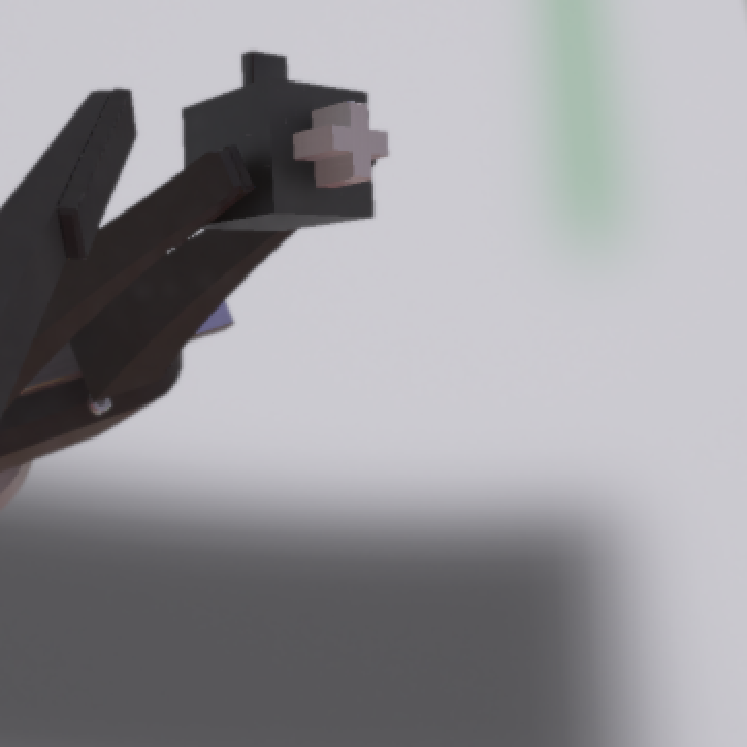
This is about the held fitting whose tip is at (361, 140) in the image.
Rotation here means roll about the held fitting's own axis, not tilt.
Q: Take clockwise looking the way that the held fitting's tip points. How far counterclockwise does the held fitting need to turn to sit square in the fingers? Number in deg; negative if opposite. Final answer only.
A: -13
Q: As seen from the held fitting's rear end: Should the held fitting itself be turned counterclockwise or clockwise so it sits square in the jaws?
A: Clockwise
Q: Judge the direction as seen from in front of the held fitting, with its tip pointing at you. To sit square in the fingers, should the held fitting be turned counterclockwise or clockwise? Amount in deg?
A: Counterclockwise, 13 degrees
